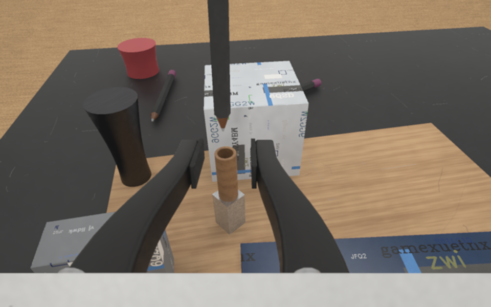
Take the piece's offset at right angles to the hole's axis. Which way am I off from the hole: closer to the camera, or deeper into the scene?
Closer to the camera.
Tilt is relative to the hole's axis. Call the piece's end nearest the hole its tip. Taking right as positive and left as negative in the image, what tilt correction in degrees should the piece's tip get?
2°
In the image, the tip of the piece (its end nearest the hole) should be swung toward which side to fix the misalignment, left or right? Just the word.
right
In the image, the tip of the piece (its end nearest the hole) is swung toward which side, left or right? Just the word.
left
